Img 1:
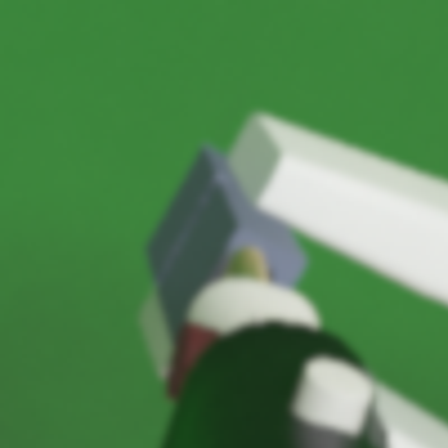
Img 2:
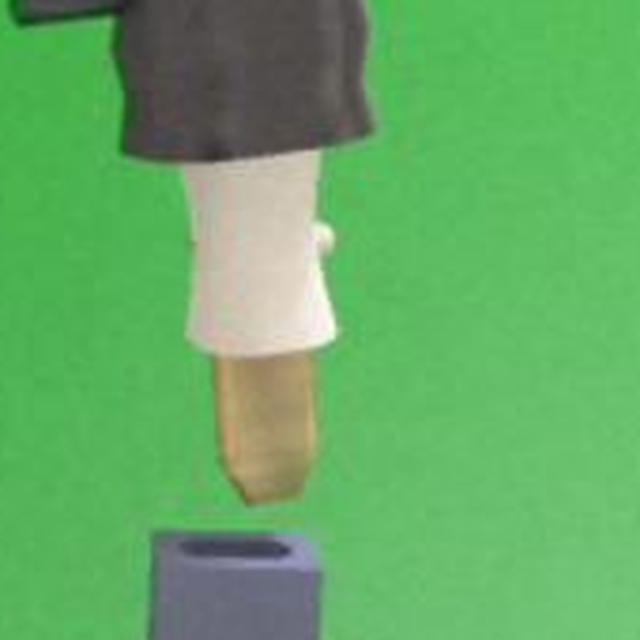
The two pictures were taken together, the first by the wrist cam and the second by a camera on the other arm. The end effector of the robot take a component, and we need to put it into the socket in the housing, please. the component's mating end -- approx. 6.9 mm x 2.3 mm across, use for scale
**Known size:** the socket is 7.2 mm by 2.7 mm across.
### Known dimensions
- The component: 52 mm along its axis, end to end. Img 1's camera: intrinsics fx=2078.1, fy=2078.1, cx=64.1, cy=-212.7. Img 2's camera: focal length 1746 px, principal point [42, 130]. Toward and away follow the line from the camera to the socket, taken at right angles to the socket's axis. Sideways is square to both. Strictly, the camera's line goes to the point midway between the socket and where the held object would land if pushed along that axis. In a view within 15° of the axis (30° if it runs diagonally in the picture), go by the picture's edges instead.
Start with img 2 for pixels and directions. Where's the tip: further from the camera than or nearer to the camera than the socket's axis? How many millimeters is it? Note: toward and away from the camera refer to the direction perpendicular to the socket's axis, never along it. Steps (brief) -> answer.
Img 2: tip at [271, 498], socket at [235, 549]
Img 1: tip at [234, 272], socket at [239, 304]
Let g be the gap along the axis, d the offset away from img 2's camera, and s the offset to the right in img 2
s ≈ 2.1 mm
In img 2 it looks 3.3 mm out along the axis: 0.92 g + 0.4 d = 3.3
In img 1 it looks -2.2 mm out along the axis: 0.36 g - 0.8 d - 0.48 s = -2.2
Solving: g = 2.5 mm, d = 2.6 mm
Answer: 2.6 mm further

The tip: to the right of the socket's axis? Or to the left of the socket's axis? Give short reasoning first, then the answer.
Tip at [271, 498], socket at [235, 549]
Gap along the axis ≈ 2.5 mm
Pushed straight in, it lands at [269, 535]
Its miss has a component of 33.5 px to the right
Scale that way ≈ 15.75 px/mm
Offset = 33.5 / 15.75 = 2.1 mm
Answer: Right

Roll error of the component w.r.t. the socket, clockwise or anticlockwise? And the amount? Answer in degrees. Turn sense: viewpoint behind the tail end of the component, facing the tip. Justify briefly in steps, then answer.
Across its tip, its midline runs from [244, 504] to [299, 493]
Matched to the socket, that would run from [242, 501] to [300, 496]
So it's rolled about 12° anticlockwise
Answer: 12 degrees anticlockwise

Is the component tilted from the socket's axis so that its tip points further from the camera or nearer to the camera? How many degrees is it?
1 degree further

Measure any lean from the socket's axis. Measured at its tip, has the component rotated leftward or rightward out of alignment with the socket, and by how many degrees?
Rightward, 7°

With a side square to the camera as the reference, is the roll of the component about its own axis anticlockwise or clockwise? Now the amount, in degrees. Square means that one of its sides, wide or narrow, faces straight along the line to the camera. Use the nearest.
19 degrees anticlockwise
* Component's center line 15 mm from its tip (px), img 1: [253, 371]
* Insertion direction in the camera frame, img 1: [-0.05, -0.10, 0.99]
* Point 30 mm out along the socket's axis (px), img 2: [258, 81]
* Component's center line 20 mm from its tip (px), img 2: [251, 197]
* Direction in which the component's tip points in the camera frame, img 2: [0.09, 0.98, 0.19]
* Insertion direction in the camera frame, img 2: [-0.03, 0.98, 0.18]
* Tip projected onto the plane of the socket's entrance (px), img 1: [229, 260]

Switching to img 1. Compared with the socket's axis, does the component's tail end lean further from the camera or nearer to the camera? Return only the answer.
Further

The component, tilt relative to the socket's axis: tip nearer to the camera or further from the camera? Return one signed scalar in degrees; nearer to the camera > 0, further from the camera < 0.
5
